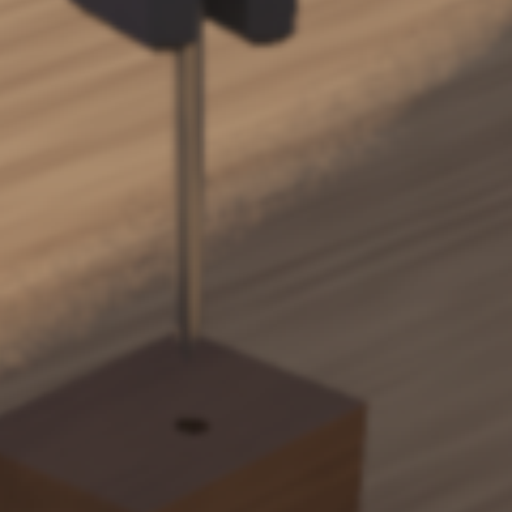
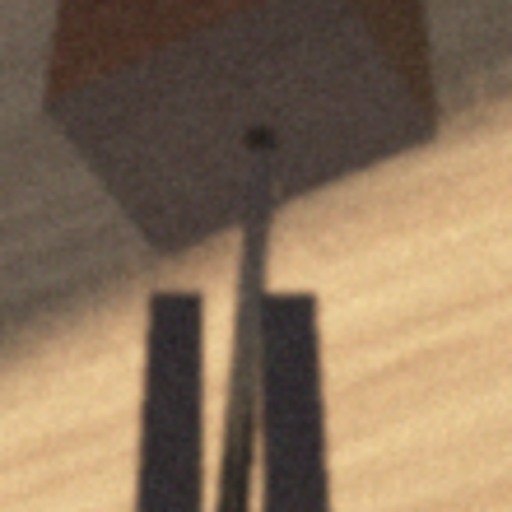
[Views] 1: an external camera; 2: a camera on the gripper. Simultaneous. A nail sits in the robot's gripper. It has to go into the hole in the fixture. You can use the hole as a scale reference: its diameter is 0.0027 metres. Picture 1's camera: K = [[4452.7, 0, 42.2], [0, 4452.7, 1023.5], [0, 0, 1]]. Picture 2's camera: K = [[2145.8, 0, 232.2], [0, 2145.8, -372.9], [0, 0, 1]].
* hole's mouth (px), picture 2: (260, 138)
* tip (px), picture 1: (187, 362)
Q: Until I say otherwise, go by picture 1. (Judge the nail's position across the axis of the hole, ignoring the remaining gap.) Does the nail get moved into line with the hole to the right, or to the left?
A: right
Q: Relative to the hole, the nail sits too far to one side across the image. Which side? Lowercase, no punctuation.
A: left
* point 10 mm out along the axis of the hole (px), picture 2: (259, 227)
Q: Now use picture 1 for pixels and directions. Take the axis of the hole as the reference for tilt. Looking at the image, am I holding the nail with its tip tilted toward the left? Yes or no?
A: No
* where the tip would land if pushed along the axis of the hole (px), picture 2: (265, 112)
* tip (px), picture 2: (264, 144)
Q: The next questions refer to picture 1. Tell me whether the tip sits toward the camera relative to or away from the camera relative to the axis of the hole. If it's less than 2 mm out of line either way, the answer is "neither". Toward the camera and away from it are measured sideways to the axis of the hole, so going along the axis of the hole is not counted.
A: away
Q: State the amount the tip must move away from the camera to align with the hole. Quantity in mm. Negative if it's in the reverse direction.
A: -2.5
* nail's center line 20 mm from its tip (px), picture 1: (188, 101)
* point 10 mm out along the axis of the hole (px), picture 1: (199, 297)
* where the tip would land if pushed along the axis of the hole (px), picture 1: (184, 409)
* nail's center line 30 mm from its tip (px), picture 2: (237, 455)
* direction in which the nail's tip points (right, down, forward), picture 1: [0.02, 0.82, 0.57]
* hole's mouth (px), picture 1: (192, 425)
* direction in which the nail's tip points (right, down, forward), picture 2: [0.07, -0.44, 0.90]
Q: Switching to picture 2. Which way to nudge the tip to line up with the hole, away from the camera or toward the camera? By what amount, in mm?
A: away, 2.6 mm
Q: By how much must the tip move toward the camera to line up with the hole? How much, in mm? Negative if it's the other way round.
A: -2.6
